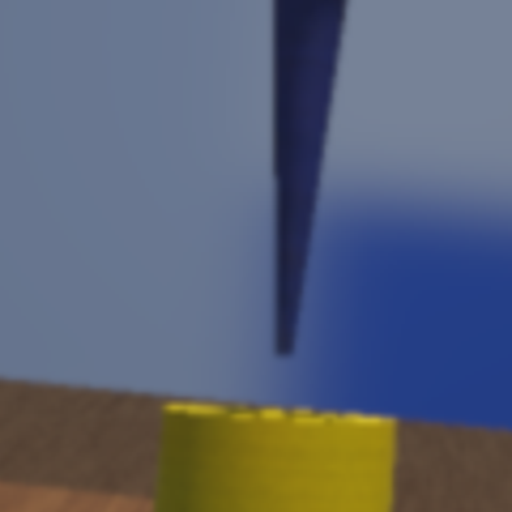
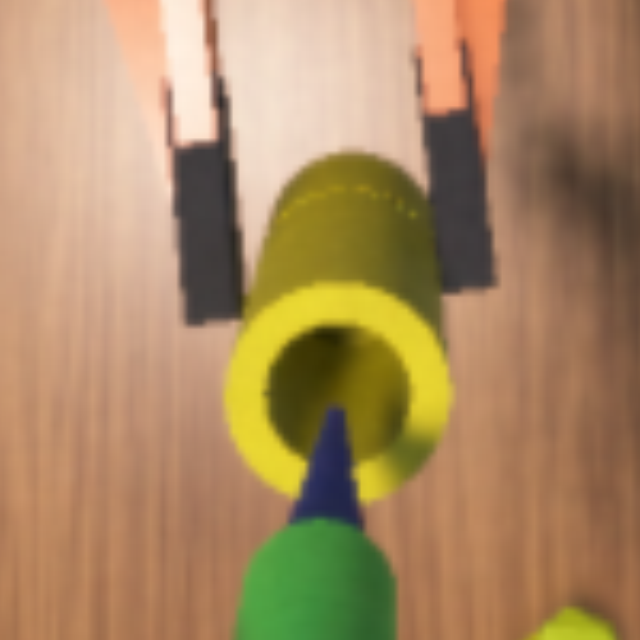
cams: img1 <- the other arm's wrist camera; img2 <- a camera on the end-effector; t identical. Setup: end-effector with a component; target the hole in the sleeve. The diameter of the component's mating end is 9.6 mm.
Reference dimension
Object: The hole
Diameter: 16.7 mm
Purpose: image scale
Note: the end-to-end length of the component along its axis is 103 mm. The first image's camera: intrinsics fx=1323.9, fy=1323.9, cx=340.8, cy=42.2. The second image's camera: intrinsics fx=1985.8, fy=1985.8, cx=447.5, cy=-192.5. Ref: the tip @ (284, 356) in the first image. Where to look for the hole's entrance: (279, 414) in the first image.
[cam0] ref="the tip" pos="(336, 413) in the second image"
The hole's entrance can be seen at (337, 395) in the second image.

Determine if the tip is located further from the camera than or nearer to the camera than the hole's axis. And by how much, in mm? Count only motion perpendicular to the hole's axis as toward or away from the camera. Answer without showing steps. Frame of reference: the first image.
0.0 mm
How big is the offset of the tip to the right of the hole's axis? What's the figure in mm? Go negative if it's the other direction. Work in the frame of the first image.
0.0
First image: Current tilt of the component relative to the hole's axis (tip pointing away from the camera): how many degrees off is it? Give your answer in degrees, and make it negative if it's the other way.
0
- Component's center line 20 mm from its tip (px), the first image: (297, 176)
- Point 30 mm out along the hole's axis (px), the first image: (299, 143)
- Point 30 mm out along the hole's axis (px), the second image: (328, 495)
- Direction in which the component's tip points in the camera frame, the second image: [-0.03, -0.03, 1.00]
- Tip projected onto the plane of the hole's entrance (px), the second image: (337, 395)
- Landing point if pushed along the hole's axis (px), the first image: (279, 414)
